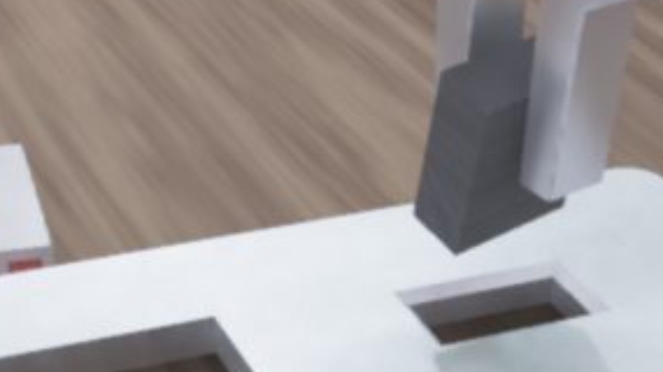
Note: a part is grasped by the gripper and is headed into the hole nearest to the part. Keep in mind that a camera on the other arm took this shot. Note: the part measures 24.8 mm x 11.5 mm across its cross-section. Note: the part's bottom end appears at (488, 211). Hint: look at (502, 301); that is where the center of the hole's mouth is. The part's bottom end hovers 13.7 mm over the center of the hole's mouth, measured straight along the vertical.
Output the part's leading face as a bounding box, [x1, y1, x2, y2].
[412, 168, 563, 257]

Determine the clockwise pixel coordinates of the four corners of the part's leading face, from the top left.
(412, 215), (520, 168), (563, 207), (455, 257)

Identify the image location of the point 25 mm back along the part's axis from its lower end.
(518, 92)

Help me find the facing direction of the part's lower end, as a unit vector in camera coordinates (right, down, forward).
[-0.17, 0.59, 0.79]

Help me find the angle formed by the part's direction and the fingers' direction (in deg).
12.7 degrees

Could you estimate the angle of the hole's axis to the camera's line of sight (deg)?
60.5 degrees

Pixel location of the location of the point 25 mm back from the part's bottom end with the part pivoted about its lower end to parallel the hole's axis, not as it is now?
(498, 70)

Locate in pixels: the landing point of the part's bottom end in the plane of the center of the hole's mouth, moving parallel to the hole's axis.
(484, 282)

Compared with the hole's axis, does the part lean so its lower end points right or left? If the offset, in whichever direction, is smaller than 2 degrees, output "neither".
left

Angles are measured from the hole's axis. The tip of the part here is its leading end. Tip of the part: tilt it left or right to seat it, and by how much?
Right by 7.9°

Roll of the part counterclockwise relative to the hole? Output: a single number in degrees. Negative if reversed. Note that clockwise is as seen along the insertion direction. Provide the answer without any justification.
15.6

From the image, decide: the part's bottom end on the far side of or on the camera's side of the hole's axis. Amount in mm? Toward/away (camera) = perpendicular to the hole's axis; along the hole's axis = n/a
far side, 6 mm

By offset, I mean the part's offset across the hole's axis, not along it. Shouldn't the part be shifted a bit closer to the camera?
Yes

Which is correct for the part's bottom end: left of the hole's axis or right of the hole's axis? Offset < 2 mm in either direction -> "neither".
left

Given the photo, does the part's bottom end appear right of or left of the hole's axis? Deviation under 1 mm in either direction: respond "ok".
left

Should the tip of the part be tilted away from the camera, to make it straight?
No

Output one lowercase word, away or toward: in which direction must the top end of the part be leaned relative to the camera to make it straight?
away
